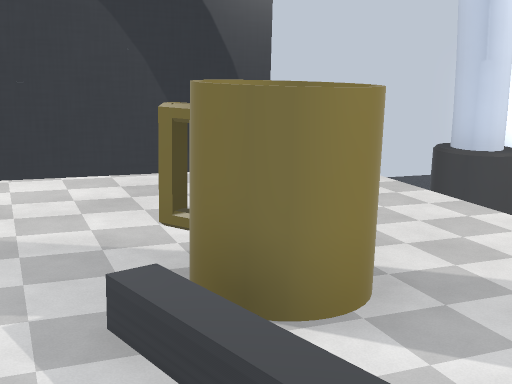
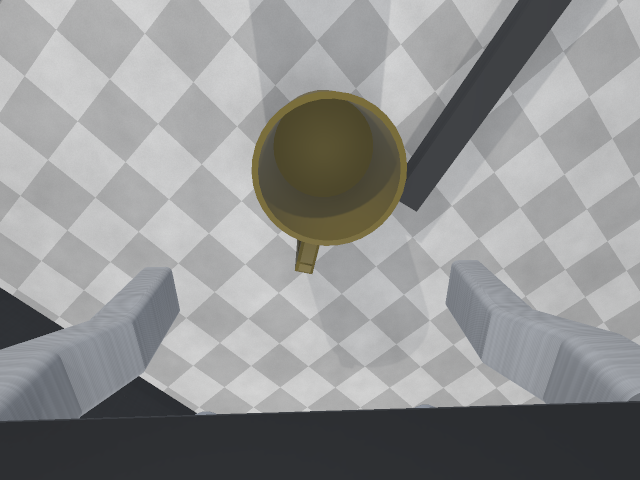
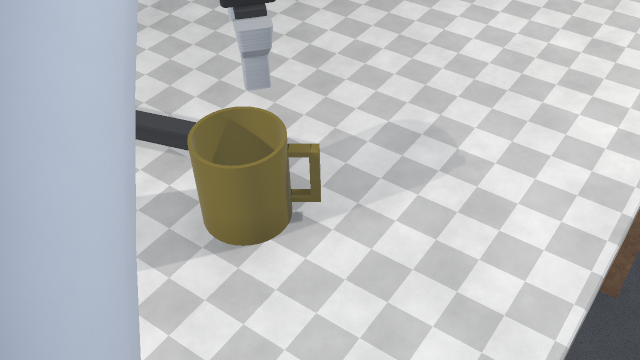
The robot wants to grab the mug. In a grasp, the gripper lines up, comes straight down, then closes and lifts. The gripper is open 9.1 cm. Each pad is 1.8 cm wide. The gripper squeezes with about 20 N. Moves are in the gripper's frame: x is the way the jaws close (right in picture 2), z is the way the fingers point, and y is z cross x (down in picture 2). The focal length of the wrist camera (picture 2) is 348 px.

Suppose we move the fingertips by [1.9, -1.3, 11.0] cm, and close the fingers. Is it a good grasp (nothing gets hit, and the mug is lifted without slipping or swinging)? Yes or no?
No
